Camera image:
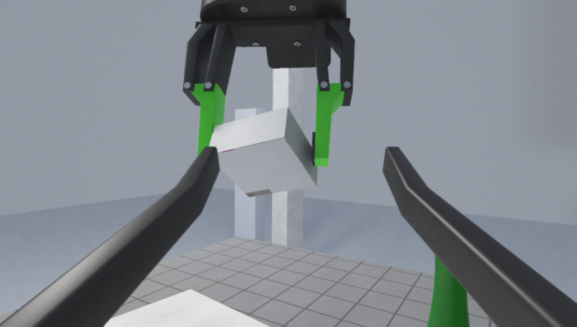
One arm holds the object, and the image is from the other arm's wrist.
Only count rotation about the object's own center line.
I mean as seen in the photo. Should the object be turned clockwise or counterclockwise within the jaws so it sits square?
Clockwise
